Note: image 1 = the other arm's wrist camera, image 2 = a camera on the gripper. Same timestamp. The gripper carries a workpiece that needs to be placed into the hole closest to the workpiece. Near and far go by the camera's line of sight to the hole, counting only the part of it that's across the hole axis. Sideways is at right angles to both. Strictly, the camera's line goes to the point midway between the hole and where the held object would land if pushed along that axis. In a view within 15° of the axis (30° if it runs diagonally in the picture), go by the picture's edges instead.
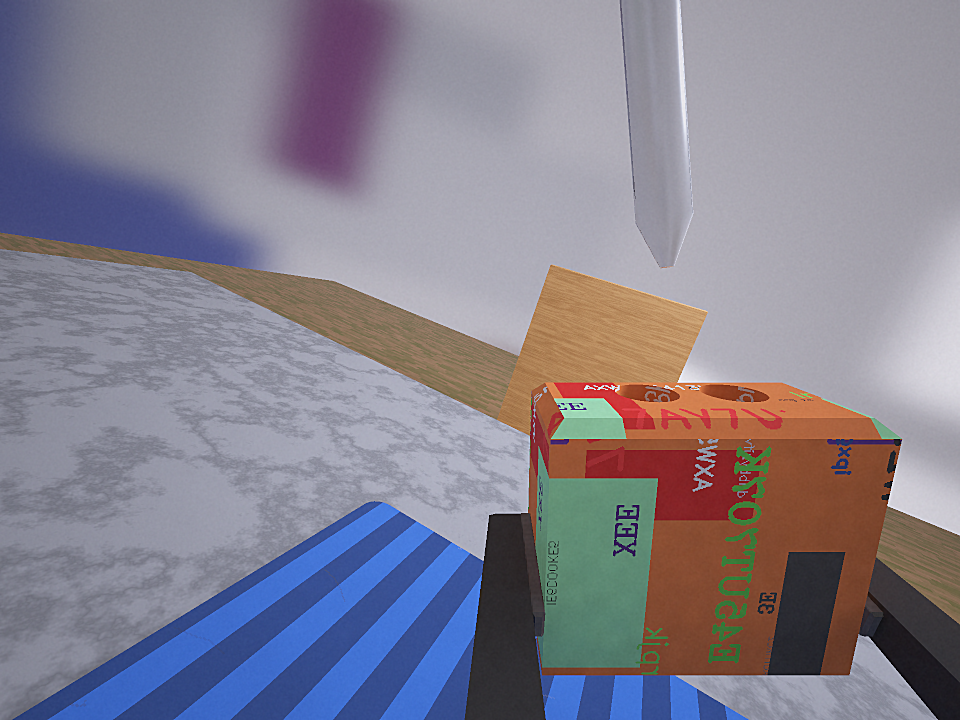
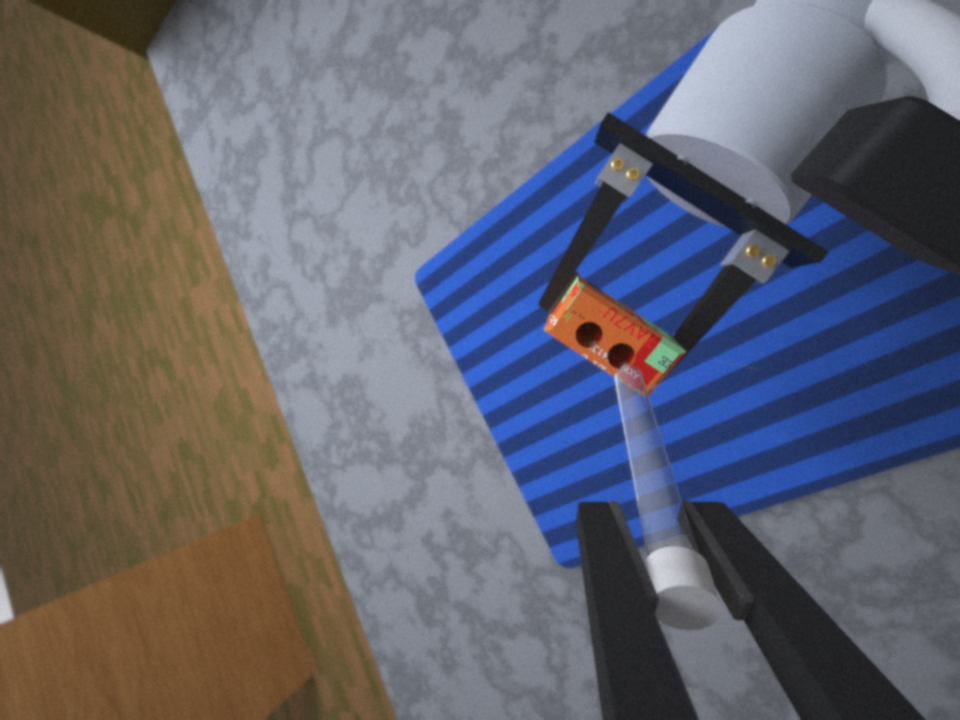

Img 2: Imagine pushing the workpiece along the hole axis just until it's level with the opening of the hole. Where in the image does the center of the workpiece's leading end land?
[619, 352]
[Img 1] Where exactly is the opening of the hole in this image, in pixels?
[646, 392]
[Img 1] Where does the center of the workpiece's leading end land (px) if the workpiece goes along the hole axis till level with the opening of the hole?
[655, 393]
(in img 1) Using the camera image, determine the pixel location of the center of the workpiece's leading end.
[667, 267]
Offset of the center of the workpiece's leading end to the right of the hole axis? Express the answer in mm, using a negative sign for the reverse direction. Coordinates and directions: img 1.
+1
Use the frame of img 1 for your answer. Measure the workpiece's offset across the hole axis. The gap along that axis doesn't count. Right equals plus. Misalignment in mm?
1 mm
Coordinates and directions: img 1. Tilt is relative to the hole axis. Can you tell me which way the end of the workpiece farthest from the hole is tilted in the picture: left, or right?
Left
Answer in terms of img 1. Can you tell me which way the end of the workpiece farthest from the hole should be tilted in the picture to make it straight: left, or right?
Right
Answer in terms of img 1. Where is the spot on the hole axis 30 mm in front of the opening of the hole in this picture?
[661, 218]
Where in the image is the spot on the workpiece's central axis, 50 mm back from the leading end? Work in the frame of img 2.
[647, 453]
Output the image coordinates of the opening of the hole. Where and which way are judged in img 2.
[621, 356]
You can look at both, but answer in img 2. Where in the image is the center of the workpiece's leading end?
[625, 367]
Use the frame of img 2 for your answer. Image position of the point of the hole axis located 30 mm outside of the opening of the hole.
[630, 377]
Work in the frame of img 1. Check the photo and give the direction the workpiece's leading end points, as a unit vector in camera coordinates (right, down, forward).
[0.10, 0.99, 0.07]
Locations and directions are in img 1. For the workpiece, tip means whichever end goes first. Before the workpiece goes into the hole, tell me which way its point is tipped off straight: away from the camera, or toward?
Toward
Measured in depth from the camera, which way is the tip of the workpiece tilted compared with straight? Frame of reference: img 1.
Toward the camera
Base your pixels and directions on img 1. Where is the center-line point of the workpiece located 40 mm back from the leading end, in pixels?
[650, 16]
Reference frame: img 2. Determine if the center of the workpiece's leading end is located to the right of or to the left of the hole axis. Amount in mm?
left, 1 mm
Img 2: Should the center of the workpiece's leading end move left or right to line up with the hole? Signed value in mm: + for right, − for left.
+1
